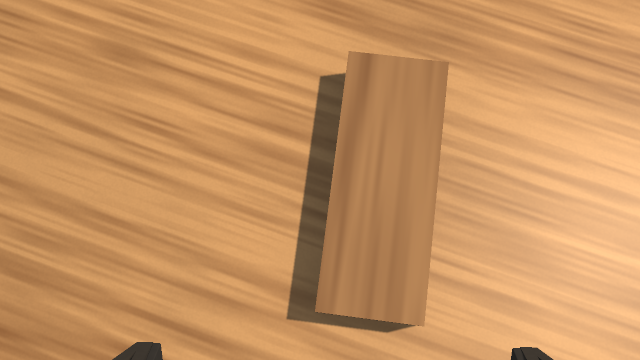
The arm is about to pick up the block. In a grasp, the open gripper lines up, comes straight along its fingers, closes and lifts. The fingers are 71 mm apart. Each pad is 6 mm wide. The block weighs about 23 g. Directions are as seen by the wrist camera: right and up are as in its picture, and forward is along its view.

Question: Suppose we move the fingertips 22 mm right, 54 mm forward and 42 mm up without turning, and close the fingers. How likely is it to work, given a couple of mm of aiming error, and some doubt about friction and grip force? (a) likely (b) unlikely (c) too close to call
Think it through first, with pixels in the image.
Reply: Open fingertips: [284, 159] and [530, 160]
Their height above the table: 13 mm
Way in: clear.
The fingers overlap it by 7 mm from their tips.
Width at the pads: 30 mm
Once gripped, the pads press on it about 10° from head-on.
Weight: about 23 g
Center of mass: [382, 187]
The pads can hold that.
Answer: a

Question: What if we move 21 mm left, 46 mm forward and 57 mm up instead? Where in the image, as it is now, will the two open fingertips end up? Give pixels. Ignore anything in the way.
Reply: [130, 101] and [385, 102]
